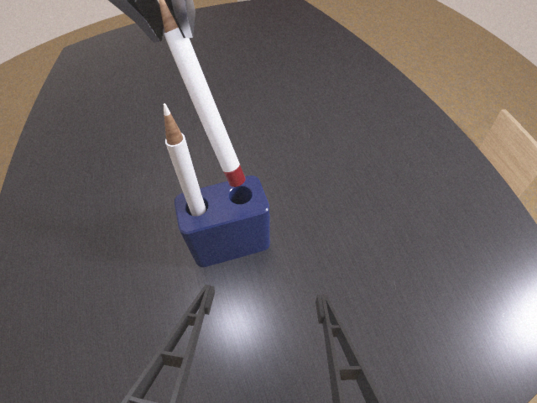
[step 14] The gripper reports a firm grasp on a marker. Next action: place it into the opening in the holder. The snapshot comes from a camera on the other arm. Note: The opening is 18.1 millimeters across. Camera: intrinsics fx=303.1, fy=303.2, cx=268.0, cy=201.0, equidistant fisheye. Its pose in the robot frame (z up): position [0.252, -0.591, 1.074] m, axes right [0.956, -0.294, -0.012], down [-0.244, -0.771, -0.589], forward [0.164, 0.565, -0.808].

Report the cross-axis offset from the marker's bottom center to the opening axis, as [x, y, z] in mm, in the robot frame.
[1.5, 7.0, 0.0]

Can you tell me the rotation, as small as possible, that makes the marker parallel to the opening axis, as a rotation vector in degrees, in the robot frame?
[18, 11, 0]

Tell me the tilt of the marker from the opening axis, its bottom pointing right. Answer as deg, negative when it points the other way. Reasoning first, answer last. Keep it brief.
Bottom at (237, 182)
50 mm back along its center line: (211, 120)
If it were straight, that would be at (230, 128)
The difference has a component of 18.4 px left
At about 1.64 px/mm, that's 18.4 / 1.64 = 11.2 mm
Its top leans asin(11.2 / 50) = 13° that way, so its bottom points right
So: 13

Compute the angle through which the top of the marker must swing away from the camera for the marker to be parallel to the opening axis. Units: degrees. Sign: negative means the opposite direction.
-17

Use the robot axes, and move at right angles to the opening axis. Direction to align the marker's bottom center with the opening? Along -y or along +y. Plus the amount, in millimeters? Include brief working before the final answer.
Move right ≈ 0.6 mm, along [0.99, -0.13, 0.00]
Move farther from the camera ≈ 7.1 mm, along [0.13, 0.99, 0.00]
y: 0.6 × -0.13 + 7.1 × 0.99 = 7.0 mm
So: +y, 7.0 mm

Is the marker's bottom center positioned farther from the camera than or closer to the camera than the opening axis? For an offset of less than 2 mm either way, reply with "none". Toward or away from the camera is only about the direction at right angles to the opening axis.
closer

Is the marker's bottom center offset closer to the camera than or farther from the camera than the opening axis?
closer

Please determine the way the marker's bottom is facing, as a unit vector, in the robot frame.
[0.19, -0.31, -0.93]

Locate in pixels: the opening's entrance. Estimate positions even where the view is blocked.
(240, 194)

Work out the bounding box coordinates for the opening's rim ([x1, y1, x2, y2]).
[229, 185, 251, 203]

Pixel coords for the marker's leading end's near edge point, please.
(237, 186)

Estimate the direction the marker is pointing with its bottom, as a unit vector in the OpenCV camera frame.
[0.28, 0.74, 0.61]

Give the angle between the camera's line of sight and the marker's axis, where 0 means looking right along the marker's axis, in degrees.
58°

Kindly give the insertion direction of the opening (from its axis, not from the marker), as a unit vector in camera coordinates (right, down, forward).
[0.01, 0.59, 0.81]

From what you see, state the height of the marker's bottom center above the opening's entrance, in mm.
23.6 mm
